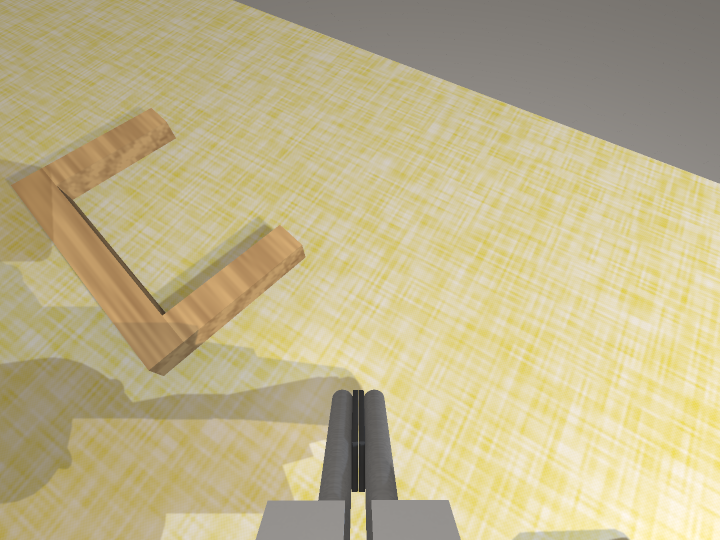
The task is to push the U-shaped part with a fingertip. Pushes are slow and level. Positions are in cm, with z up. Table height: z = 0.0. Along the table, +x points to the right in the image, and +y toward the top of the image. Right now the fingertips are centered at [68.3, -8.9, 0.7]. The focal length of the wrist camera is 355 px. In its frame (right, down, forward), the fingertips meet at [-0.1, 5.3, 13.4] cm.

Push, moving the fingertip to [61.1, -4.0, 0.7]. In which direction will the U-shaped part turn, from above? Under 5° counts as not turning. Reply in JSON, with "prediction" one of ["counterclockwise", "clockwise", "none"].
{"prediction": "none"}

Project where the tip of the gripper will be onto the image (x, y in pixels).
[194, 288]

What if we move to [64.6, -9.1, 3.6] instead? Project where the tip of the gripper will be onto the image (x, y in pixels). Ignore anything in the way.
[233, 405]

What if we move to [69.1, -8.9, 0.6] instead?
[380, 409]
